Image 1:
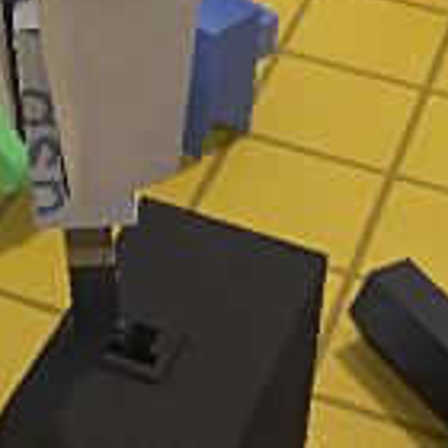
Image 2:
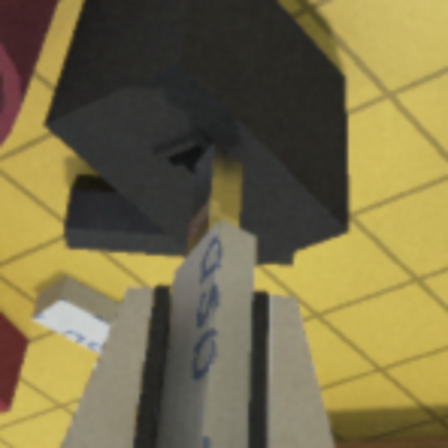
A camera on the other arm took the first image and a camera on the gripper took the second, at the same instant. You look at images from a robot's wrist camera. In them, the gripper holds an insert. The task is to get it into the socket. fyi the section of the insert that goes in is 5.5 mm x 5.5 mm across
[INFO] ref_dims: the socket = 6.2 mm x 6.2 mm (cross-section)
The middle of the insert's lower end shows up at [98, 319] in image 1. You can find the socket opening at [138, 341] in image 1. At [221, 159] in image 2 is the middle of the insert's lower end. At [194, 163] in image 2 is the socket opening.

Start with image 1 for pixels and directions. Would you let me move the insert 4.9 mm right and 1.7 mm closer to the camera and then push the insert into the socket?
No. Swing the insert's back end 8 degrees right and 3 degrees farther from the camera, pivoting on its tip. Roll it 23 degrees clockwise, as seen from its back end. Then make that move, and slide it straight in.
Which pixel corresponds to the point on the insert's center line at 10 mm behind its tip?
[91, 252]
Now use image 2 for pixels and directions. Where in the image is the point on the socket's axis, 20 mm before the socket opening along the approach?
[175, 297]
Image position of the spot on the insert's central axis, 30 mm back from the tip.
[206, 360]
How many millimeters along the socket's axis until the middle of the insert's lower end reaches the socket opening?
1.3 mm
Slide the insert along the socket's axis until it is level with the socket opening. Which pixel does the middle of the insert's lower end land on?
[222, 151]
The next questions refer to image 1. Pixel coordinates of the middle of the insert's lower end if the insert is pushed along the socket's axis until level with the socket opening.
[97, 327]
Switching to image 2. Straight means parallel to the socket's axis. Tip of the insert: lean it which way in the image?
Right
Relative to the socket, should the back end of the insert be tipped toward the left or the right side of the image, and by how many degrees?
Toward the left side, 2 degrees
